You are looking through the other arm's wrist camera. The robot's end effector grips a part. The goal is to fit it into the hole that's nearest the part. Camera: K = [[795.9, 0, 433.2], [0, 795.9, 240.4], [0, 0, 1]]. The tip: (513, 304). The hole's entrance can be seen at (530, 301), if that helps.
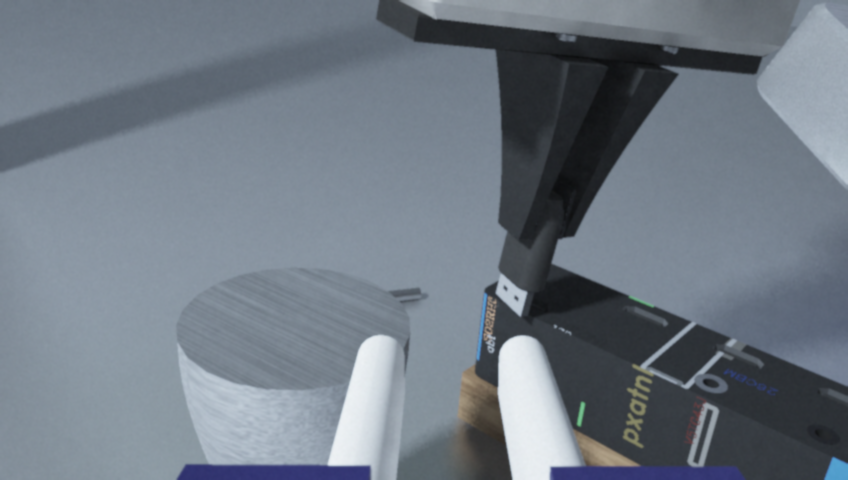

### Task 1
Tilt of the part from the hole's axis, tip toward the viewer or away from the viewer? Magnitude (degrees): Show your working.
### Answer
If it were straight, the part would be seen about 61° from end-on
It's seen about 63° from end-on
Its top leans 63 - 61 = 2° away from the viewer, so its tip points toward the viewer
Final answer: 2 degrees toward
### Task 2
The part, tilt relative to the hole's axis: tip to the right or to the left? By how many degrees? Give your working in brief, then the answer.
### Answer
Tip at (513, 304)
20 mm back along its center line: (529, 246)
If it were straight, that would be at (521, 246)
The difference has a component of 7.4 px to the right
At about 3.4 px/mm, that's 7.4 / 3.4 = 2.2 mm
Its top leans asin(2.2 / 20) = 6° that way, so its tip points to the left
Final answer: 6 degrees left
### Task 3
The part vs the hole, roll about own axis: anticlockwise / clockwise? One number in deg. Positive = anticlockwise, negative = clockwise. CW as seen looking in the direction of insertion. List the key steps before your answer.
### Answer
Across its tip, its midline runs from (507, 305) to (519, 304)
Matched to the hole, that would run from (509, 306) to (517, 302)
So it's rolled about 22° clockwise
Final answer: -22
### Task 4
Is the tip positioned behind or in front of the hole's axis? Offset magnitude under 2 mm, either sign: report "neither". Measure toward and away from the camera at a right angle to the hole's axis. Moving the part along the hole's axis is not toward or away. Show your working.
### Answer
Tip at (513, 304), hole at (530, 301)
Gap along the axis ≈ 1.4 mm
Pushed straight in, it lands at (513, 308)
Its miss has a component of 10.0 px toward the viewer
Scale that way ≈ 1.58 px/mm
Offset = 10.0 / 1.58 = 6.3 mm
Final answer: In front
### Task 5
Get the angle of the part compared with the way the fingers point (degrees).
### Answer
0
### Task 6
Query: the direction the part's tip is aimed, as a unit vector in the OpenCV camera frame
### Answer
[-0.19, 0.90, 0.40]
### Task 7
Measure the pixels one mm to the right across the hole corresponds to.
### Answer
3.2
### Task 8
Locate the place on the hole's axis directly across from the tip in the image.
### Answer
(531, 297)
